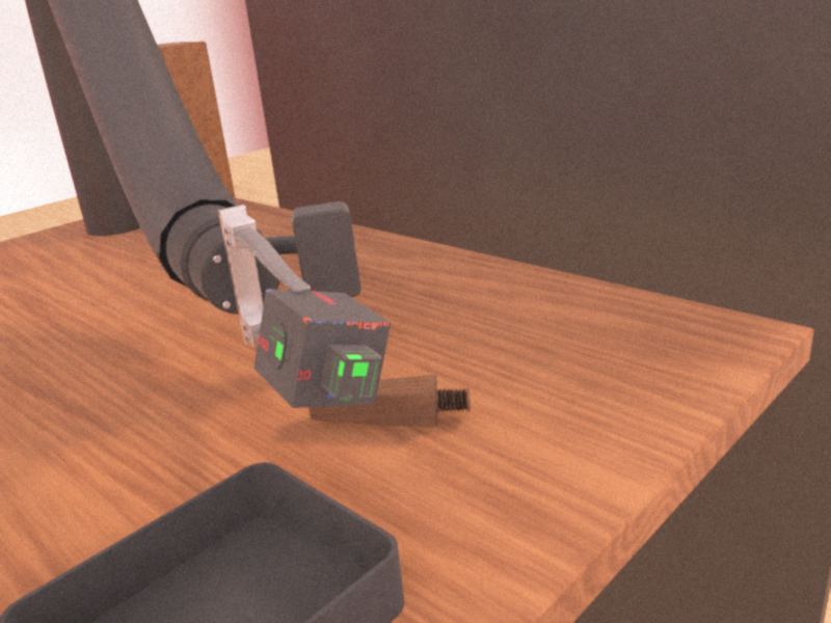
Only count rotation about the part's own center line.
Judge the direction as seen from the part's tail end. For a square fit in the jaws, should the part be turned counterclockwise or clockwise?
clockwise
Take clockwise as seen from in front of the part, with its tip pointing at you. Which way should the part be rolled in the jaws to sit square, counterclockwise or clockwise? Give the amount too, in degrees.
counterclockwise, 19°
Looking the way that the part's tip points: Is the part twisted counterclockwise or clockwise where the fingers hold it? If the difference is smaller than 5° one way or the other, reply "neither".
counterclockwise
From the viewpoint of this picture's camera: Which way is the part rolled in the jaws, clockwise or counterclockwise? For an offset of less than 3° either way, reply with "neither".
clockwise
